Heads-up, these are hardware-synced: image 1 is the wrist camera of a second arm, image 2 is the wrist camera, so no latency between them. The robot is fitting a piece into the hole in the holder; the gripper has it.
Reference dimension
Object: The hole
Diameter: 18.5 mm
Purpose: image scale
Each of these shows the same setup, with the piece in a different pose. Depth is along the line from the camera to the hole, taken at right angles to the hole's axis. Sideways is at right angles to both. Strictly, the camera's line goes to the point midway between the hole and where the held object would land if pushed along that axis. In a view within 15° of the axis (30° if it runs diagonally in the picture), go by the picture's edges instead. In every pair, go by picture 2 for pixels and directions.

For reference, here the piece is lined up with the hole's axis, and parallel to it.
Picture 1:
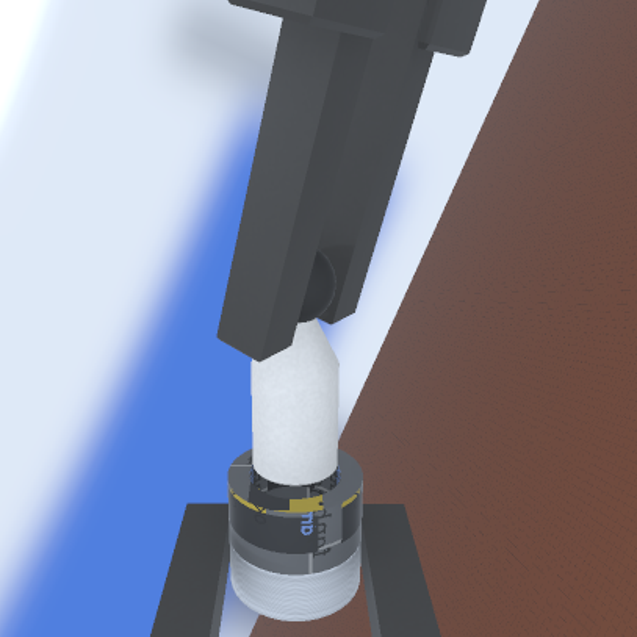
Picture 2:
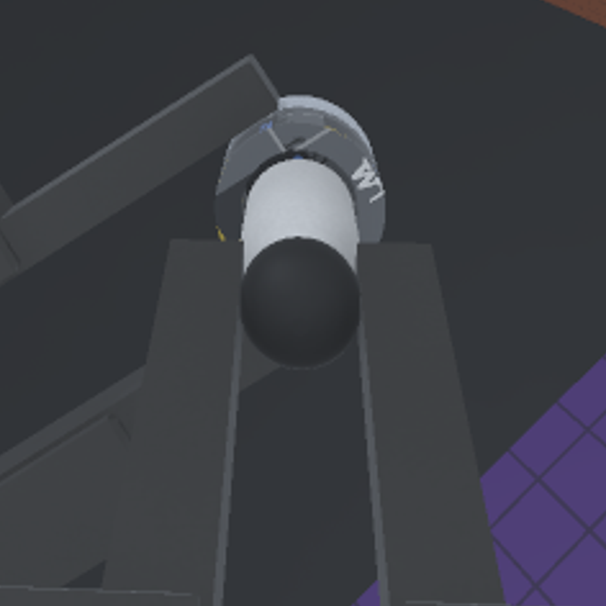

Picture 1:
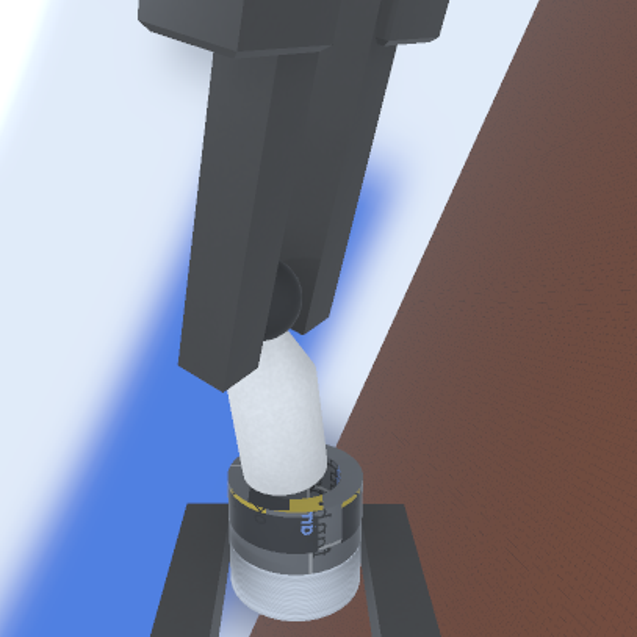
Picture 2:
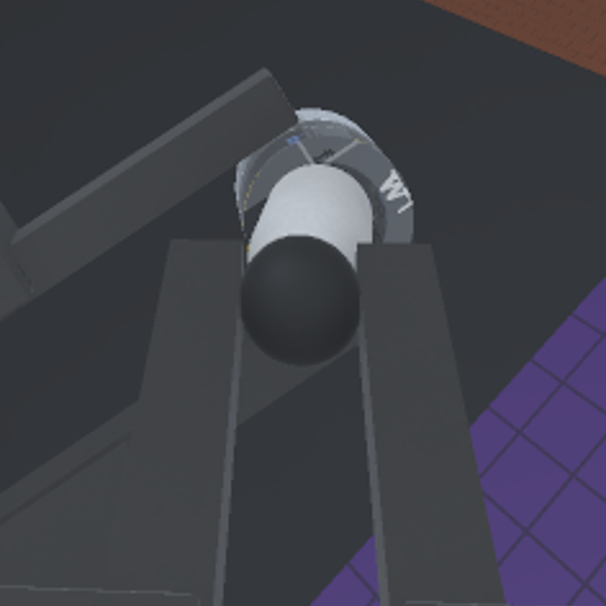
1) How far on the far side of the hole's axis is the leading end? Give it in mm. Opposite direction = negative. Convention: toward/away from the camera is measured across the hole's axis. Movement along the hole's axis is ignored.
-2
